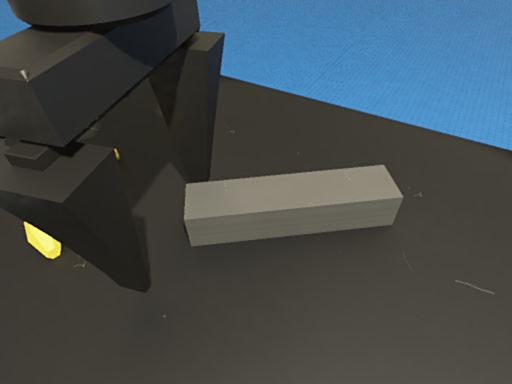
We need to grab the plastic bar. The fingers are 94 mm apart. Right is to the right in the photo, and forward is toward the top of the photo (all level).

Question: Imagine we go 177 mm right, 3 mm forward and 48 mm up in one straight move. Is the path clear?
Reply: Yes
